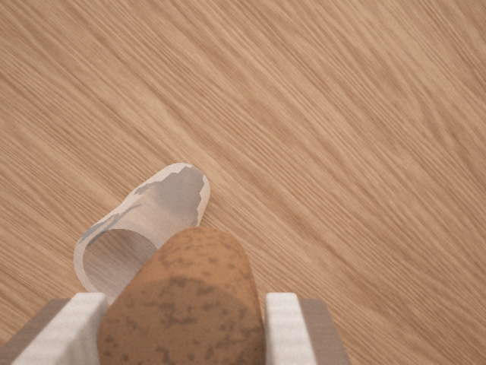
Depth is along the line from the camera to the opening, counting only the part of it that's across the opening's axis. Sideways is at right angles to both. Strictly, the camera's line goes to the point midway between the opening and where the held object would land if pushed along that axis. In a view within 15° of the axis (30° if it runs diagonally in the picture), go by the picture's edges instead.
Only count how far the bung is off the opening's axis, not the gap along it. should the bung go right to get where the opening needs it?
no

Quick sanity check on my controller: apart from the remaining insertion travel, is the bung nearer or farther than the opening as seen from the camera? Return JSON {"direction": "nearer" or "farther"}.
{"direction": "nearer"}
